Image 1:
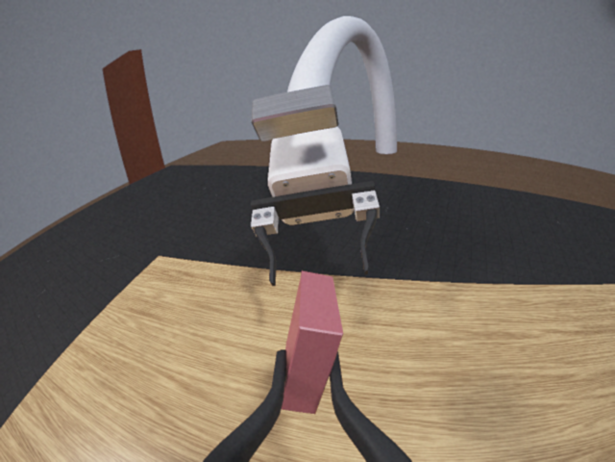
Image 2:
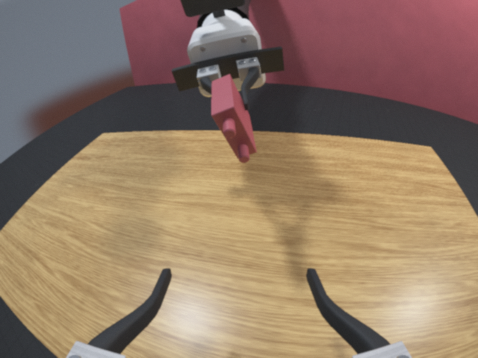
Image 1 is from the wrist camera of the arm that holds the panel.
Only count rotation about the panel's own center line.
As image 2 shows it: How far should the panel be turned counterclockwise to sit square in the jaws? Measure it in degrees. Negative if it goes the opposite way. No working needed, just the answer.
-12
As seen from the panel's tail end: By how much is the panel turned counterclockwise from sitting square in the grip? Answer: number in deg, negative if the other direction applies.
-12
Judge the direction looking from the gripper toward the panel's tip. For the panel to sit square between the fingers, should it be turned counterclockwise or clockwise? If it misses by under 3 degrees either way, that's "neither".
Counterclockwise
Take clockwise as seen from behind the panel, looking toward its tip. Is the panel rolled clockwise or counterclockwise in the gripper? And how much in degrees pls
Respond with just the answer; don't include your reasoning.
12 degrees clockwise
